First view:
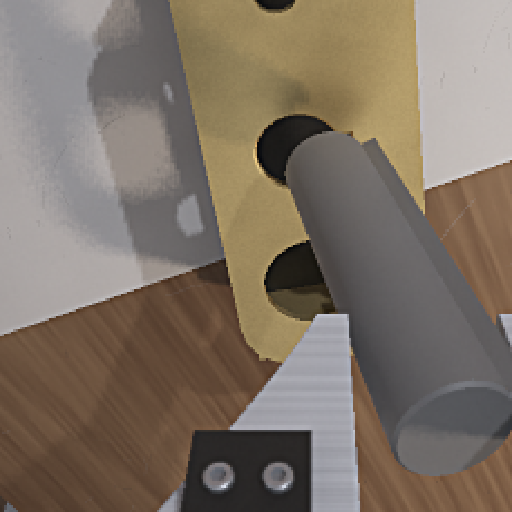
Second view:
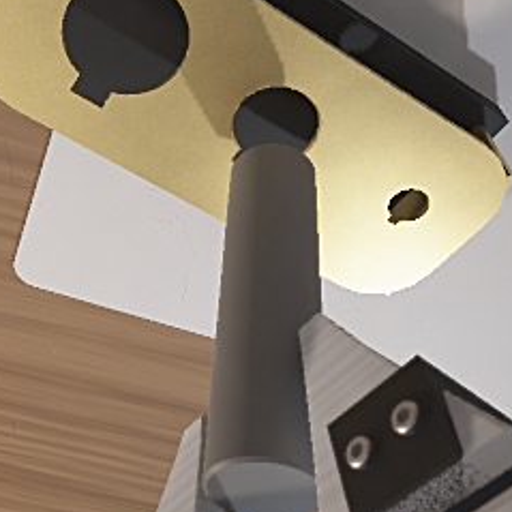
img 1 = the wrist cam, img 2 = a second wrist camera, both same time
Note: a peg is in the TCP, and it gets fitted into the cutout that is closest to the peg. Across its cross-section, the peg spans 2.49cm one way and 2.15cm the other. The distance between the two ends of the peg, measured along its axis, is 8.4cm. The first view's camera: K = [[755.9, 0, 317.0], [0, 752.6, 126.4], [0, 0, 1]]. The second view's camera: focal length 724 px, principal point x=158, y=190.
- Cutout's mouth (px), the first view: x=298, y=152
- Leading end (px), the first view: x=326, y=167
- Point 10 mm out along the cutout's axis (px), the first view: x=301, y=172
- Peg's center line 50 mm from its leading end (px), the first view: x=389, y=295
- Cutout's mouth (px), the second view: x=275, y=126
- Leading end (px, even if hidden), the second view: x=272, y=175
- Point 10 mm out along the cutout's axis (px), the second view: x=278, y=146
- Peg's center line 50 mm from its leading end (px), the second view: x=269, y=332
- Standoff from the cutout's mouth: 13.4 mm
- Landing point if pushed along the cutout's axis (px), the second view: x=269, y=148
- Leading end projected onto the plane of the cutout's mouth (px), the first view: x=320, y=141
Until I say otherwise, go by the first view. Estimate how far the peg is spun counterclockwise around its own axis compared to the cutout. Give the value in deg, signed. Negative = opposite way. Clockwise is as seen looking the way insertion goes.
13
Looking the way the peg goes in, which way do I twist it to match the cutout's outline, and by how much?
Clockwise, 13°
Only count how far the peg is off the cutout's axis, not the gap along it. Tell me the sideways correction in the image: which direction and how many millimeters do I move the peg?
Left, 6.5 mm
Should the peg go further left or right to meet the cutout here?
left
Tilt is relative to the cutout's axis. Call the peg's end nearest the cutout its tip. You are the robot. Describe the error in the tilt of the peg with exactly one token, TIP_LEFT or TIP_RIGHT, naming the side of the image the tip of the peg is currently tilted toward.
TIP_LEFT
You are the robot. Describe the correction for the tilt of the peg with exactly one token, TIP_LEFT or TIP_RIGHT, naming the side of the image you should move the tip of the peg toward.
TIP_RIGHT
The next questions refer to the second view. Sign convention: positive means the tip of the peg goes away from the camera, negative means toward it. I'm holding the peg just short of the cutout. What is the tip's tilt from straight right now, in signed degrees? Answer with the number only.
-6
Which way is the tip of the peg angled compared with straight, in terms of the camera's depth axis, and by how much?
Toward the camera, 6°
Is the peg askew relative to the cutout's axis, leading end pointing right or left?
Right
